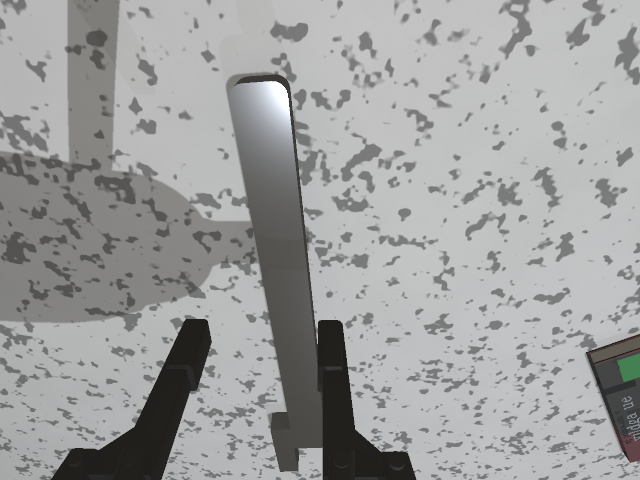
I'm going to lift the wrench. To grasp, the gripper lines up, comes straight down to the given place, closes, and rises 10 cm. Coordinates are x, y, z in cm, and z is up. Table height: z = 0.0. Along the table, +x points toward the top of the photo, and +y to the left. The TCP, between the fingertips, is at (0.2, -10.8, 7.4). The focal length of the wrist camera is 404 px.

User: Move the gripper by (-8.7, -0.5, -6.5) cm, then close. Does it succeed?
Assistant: Yes

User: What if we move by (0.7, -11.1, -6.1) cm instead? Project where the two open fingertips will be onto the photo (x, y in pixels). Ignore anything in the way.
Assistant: (450, 235) and (533, 235)

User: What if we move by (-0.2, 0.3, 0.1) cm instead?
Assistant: (203, 335) and (311, 336)

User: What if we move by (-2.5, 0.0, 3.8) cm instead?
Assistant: (195, 460) and (317, 461)

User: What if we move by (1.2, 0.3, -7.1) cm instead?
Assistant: (232, 217) and (312, 218)

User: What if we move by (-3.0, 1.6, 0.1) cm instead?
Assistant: (183, 381) and (281, 382)

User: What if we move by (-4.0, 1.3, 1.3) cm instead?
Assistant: (186, 420) and (287, 421)

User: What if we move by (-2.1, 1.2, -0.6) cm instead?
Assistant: (193, 356) and (291, 357)

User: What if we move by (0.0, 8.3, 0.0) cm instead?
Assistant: (3, 329) and (111, 330)
